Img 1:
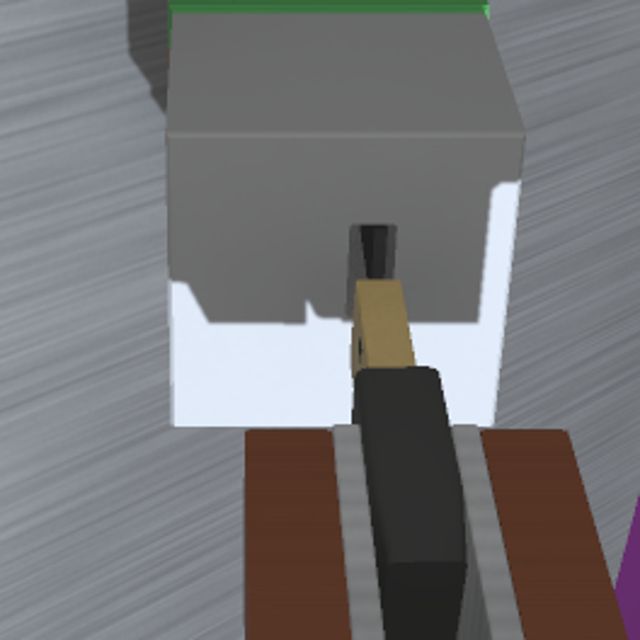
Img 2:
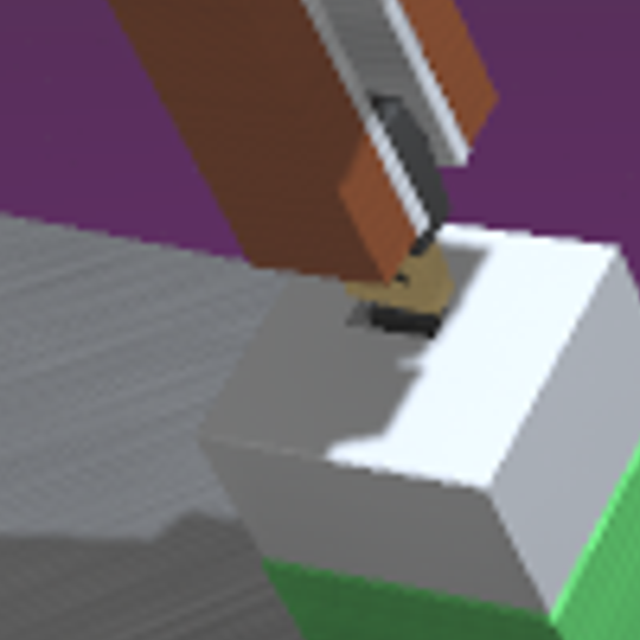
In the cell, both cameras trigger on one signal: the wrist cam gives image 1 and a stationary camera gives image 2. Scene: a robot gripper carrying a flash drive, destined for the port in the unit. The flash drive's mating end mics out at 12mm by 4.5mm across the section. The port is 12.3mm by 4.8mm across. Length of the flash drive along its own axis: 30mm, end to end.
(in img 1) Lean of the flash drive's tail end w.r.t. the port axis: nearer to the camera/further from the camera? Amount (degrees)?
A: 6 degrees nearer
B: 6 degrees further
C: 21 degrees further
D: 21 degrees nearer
B
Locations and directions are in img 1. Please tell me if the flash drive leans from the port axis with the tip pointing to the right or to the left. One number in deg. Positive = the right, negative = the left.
-1
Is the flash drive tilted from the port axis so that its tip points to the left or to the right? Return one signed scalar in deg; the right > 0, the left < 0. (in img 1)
-1
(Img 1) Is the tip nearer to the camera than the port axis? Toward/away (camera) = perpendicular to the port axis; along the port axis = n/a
no
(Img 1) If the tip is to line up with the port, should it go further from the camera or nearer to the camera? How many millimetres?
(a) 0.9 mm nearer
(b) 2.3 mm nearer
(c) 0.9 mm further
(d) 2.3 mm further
b
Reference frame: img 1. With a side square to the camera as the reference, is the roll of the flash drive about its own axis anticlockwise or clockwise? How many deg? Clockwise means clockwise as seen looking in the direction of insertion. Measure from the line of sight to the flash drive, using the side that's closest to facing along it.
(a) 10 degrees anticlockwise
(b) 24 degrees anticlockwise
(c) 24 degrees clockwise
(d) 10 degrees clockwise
d
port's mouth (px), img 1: (370, 271)
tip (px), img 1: (374, 320)
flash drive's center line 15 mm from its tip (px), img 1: (395, 452)
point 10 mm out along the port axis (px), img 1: (381, 344)
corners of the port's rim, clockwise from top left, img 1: (349, 224), (397, 224), (391, 317), (345, 317)
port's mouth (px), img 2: (397, 316)
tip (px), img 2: (401, 292)
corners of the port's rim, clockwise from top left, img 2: (361, 293), (452, 307), (434, 338), (343, 324)
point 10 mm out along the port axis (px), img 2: (367, 257)
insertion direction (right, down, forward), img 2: [0.36, 0.70, 0.62]
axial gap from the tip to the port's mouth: 4.4 mm
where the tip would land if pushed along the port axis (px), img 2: (414, 318)
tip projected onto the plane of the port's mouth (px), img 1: (369, 288)
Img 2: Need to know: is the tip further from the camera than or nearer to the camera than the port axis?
nearer
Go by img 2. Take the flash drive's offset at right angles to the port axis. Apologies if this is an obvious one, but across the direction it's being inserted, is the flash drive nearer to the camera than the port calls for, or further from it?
nearer
